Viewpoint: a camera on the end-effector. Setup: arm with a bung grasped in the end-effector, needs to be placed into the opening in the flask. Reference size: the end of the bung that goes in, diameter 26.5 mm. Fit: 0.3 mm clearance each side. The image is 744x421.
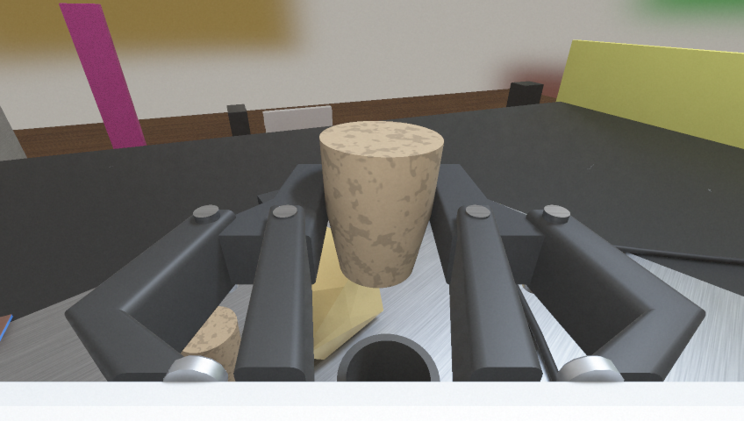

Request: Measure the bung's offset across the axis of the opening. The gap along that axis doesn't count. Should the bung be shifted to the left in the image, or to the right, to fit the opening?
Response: It should be shifted to the right.
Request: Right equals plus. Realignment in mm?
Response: 4.7 mm
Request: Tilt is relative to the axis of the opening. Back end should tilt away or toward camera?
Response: toward
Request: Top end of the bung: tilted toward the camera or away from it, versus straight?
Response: Away
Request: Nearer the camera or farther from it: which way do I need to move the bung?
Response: Nearer the camera.
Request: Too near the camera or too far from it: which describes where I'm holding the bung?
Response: Too far from it.
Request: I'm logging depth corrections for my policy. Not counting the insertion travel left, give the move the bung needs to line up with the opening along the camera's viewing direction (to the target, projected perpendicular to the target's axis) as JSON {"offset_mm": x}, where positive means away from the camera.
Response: {"offset_mm": -5.5}
